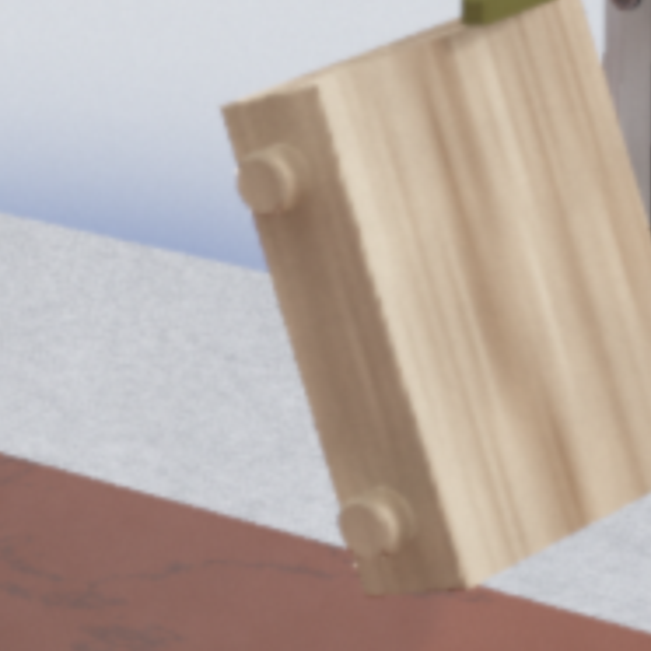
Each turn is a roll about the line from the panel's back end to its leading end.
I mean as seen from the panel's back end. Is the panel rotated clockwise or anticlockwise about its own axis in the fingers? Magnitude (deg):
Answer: Clockwise, 17°

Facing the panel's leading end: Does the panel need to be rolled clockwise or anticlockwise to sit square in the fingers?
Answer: Clockwise

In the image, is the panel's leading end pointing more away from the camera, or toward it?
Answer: Toward

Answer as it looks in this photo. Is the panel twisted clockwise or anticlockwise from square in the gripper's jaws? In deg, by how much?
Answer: Anticlockwise, 17°
